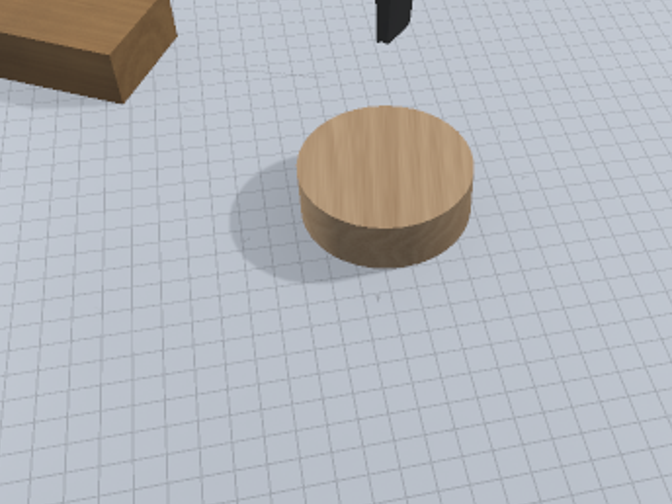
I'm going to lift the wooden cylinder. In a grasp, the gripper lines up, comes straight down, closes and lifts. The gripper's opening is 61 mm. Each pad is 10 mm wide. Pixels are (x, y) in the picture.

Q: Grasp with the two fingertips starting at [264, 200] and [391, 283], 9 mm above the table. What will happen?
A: A finger catches its edge, and pushes it aside.
